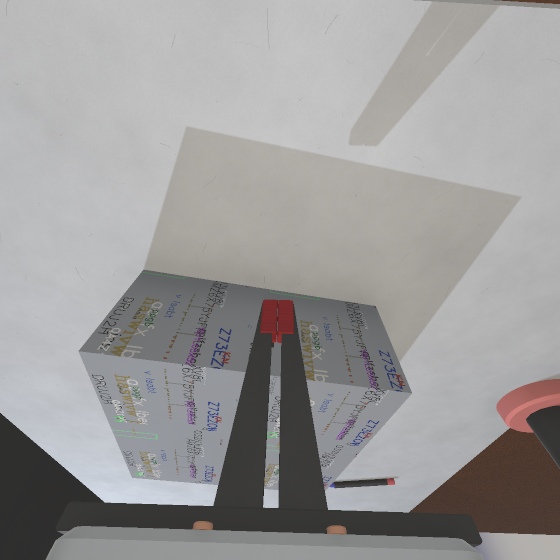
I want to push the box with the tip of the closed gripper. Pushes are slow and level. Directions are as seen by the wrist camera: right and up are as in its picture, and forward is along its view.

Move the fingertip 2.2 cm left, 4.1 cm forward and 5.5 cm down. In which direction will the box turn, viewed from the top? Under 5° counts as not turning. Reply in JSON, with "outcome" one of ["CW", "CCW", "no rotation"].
{"outcome": "no rotation"}

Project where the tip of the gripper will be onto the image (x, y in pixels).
(248, 373)

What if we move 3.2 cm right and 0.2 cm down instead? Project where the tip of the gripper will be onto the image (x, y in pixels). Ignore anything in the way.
(331, 308)

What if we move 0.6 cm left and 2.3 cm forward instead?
(269, 301)

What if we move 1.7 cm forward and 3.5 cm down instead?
(278, 356)

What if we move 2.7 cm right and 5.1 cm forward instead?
(312, 298)

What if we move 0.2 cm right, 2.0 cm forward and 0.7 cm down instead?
(281, 312)

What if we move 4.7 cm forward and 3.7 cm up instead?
(278, 250)

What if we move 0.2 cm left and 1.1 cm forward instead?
(275, 302)
